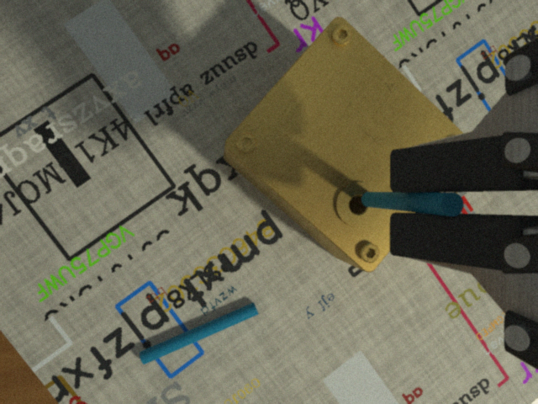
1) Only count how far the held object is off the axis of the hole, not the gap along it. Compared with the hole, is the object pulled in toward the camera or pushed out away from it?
Pushed out
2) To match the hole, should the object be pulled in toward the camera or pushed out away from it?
Pulled in
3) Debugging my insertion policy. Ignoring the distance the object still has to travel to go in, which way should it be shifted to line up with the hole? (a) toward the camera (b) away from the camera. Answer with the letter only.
a
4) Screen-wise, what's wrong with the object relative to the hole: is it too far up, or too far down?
It's too far up on the screen.
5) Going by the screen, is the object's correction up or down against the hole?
The correction is down on the screen.
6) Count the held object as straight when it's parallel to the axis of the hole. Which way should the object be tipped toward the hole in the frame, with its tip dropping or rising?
dropping
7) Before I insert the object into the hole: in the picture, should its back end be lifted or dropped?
Lifted
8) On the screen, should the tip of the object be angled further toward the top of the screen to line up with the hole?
No
